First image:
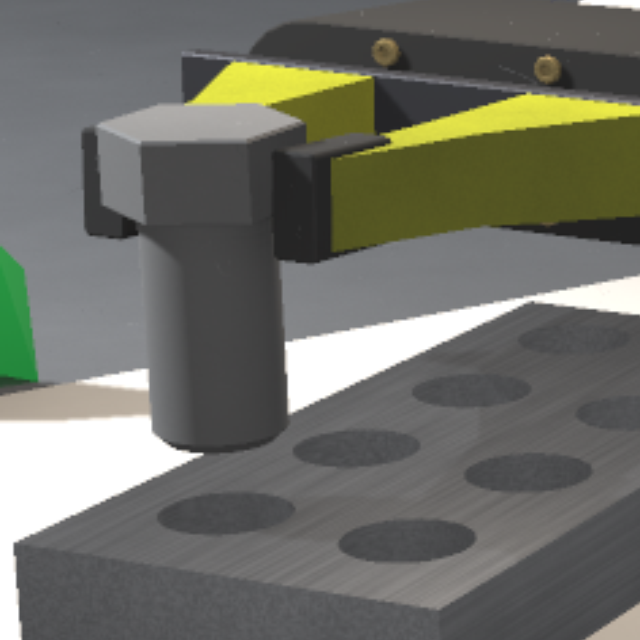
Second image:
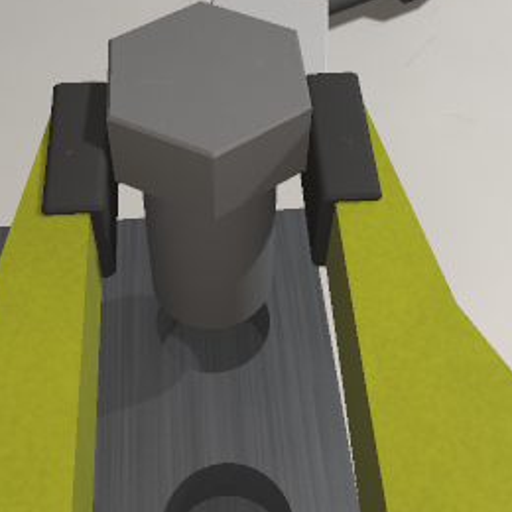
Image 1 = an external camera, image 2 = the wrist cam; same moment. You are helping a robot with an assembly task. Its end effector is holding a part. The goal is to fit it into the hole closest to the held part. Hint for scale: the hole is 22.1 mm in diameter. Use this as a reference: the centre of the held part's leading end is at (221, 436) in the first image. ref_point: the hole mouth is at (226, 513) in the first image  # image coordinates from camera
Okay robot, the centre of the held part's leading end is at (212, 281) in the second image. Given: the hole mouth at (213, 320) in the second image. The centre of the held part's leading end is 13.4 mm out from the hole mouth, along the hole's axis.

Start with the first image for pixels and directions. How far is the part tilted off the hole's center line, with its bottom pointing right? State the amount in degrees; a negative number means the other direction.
0
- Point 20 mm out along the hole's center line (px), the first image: (219, 399)
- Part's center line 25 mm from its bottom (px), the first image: (212, 292)
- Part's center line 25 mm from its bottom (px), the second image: (209, 196)
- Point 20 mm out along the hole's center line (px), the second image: (211, 261)
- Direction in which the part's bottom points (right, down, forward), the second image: [0.00, 0.71, 0.71]
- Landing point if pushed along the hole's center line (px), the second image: (213, 320)
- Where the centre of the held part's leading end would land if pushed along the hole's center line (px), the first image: (226, 513)
